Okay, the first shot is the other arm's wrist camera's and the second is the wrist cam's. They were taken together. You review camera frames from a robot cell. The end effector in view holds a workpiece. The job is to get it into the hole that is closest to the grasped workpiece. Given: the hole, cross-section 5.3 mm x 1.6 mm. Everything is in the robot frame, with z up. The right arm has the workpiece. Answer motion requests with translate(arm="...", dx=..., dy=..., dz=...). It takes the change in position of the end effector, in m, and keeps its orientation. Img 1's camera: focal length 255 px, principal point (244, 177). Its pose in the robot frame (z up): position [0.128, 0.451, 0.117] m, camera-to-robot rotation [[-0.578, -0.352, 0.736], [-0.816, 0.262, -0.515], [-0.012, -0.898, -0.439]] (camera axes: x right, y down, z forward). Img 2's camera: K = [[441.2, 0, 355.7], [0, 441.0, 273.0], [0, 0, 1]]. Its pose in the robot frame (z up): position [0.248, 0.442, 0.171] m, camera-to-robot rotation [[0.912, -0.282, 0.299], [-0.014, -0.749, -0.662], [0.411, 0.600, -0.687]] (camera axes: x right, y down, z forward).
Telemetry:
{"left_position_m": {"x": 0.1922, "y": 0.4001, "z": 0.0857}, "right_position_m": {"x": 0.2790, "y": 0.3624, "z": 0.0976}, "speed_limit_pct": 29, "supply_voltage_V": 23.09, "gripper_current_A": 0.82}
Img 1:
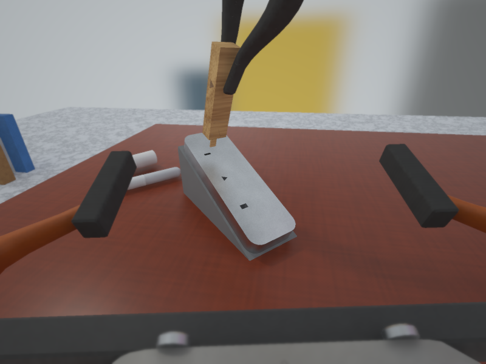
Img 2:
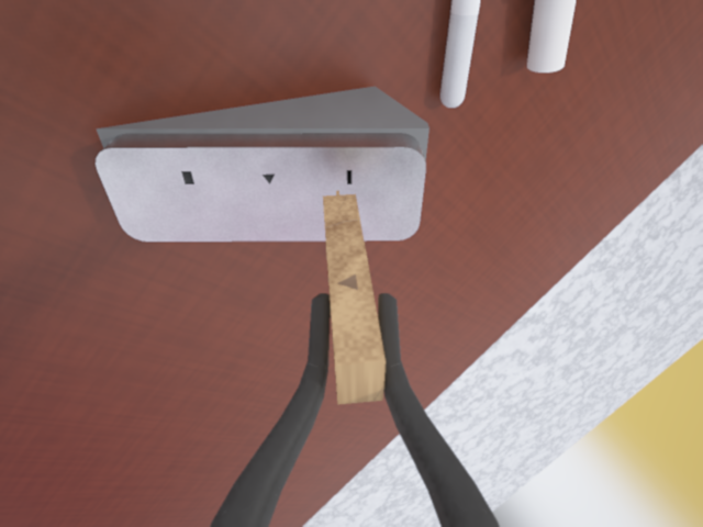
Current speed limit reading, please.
29%

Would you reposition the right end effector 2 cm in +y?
translate(arm="right", dx=0.0000, dy=0.0200, dz=0.0000)
